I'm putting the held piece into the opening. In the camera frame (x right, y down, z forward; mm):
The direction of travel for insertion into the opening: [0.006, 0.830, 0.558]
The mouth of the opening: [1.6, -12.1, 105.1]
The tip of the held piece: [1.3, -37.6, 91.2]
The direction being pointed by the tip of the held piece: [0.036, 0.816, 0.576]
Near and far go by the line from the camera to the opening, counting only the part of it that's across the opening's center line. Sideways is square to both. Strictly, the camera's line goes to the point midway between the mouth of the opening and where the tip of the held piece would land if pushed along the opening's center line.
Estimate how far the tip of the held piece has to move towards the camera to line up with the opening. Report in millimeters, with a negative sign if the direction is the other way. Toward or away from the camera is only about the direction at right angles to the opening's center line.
2.7

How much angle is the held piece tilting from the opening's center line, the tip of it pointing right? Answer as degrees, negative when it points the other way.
2

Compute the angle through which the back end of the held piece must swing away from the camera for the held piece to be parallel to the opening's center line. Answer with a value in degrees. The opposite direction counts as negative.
1
